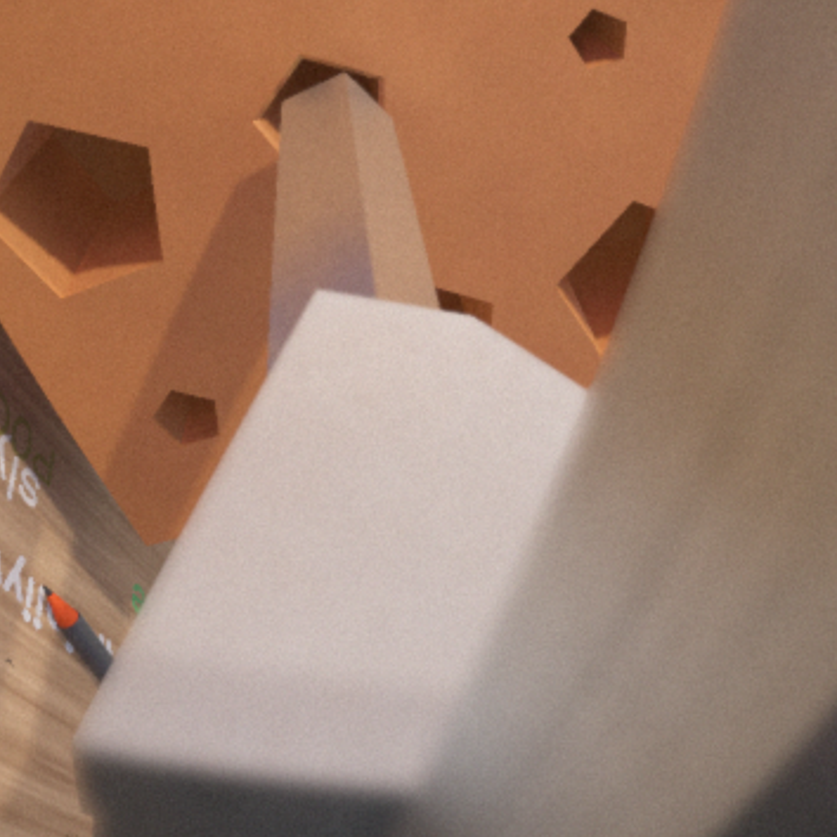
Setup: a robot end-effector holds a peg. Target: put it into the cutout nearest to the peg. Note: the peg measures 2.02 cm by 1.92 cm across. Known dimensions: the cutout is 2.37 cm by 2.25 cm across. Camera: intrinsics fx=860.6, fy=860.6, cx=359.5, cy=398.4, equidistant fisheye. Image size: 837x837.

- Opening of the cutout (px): (324, 119)
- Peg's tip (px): (334, 126)
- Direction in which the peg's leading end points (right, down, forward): [-0.06, -0.63, 0.77]
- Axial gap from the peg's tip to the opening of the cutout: 5 mm
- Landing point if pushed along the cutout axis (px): (334, 118)
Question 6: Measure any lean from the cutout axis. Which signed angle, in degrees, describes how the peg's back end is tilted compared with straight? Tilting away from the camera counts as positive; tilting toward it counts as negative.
+3°
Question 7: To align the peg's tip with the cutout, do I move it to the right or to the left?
Left
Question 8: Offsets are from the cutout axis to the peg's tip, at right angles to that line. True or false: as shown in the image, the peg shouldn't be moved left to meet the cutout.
False
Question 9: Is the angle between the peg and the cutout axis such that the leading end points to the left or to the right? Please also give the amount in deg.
2° left
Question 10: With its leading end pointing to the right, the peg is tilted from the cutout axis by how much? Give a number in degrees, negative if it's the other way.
-2
